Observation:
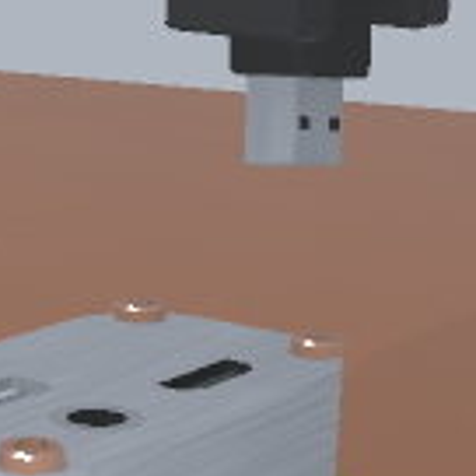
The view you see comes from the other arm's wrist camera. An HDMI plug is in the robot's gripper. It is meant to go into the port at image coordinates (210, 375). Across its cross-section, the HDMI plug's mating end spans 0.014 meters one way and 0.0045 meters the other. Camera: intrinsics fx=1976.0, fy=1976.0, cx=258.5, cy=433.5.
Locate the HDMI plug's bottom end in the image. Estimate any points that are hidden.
x=298, y=165

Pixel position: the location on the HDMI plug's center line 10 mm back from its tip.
x=301, y=66

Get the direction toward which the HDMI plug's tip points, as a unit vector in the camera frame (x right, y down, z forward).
[-0.02, 0.99, 0.15]

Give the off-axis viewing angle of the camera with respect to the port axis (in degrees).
75 deg

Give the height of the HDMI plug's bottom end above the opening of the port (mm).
24.5 mm

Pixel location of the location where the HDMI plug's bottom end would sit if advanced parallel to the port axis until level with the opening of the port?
x=285, y=393

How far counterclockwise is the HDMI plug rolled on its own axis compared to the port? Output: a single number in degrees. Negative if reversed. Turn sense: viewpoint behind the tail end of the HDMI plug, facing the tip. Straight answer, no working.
0

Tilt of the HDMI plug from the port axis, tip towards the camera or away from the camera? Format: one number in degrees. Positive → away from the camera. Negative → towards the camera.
-8

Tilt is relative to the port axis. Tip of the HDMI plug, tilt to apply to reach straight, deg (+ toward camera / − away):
-8°

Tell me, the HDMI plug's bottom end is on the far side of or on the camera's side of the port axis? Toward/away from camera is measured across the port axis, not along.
Camera's side

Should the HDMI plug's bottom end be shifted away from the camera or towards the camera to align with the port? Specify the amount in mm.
Away, 5.7 mm

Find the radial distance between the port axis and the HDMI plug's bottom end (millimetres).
10.1 mm
